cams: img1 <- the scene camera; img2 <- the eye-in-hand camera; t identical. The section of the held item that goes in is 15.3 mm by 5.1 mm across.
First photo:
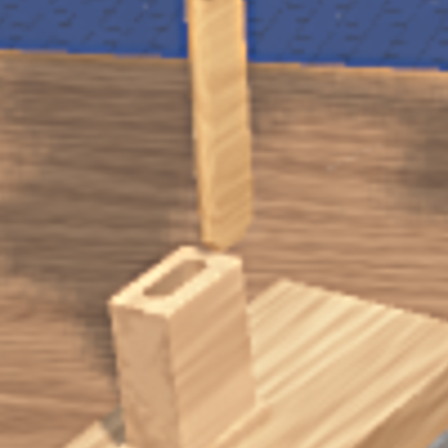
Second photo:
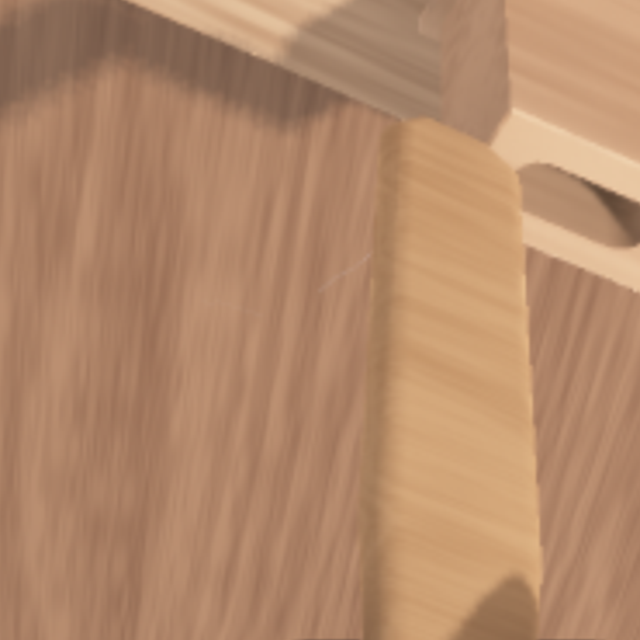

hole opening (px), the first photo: (175, 278)
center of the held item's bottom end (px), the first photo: (227, 242)
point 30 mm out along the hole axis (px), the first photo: (160, 150)
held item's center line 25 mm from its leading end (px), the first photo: (222, 137)
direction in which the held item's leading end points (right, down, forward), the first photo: [-0.02, 0.94, 0.35]
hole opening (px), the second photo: (580, 206)
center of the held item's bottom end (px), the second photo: (449, 141)
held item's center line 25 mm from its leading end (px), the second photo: (449, 294)
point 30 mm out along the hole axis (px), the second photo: (601, 409)
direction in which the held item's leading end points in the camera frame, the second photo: [0.01, -0.57, 0.82]
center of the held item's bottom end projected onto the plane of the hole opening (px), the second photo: (449, 139)
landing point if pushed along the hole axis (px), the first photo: (228, 244)

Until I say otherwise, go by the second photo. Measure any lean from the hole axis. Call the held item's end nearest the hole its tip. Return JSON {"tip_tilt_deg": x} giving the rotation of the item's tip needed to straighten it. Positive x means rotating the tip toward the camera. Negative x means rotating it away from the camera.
{"tip_tilt_deg": 3}

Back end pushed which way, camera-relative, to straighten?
Away from the camera.

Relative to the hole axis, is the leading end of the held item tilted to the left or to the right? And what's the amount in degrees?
0°

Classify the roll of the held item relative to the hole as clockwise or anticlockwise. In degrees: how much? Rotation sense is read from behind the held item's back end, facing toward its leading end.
0°

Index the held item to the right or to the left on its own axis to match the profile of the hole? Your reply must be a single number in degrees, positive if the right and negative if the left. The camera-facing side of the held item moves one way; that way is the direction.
0

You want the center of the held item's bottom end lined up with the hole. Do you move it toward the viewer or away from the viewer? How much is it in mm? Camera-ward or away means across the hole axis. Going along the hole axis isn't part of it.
away, 10 mm

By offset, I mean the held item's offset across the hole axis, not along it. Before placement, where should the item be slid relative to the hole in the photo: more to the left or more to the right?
It should be slid more to the right.
